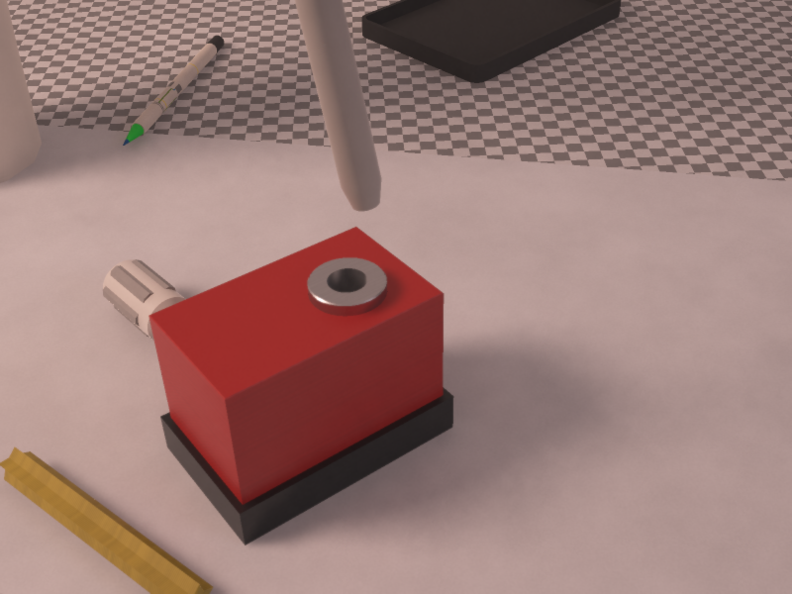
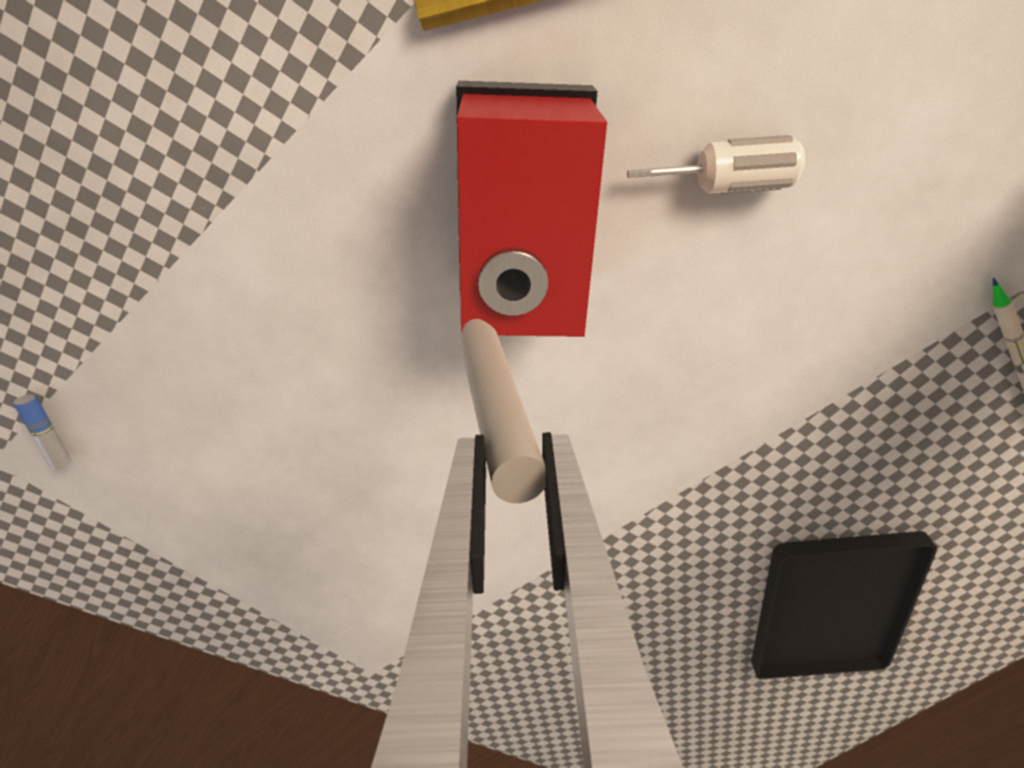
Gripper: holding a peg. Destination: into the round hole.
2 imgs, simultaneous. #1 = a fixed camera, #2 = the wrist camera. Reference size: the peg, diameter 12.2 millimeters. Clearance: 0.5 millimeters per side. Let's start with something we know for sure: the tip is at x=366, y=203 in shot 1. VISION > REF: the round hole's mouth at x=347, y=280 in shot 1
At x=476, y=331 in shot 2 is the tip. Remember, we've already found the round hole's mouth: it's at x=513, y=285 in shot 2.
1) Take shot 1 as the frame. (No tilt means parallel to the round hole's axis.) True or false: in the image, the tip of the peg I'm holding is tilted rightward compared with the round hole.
True

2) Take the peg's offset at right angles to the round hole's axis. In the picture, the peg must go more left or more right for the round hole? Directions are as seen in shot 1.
More left

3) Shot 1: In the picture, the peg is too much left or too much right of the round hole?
Too much right

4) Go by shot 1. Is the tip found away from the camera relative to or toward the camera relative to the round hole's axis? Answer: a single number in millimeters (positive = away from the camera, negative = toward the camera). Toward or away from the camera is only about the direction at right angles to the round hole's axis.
-10.8

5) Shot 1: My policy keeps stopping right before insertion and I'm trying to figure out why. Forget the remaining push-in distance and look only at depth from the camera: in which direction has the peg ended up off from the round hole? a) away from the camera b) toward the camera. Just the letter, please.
b

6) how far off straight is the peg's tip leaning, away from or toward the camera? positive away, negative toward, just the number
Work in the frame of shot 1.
-3.8°

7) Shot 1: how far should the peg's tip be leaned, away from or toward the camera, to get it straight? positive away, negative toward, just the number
+3.8°

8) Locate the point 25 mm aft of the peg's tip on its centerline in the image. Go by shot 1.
x=348, y=127

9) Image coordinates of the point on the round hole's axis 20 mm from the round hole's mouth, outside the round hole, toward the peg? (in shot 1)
x=343, y=229

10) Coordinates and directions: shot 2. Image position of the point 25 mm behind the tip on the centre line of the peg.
x=485, y=364

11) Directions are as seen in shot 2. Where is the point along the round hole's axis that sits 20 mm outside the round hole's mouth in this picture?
x=514, y=309

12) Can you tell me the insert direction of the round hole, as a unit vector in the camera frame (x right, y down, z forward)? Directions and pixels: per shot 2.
[-0.03, -0.55, 0.84]

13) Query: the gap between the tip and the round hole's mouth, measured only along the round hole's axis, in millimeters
36.1

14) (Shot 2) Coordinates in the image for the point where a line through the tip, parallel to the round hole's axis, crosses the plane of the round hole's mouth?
x=478, y=284

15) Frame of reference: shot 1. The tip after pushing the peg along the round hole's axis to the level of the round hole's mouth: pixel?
x=370, y=299
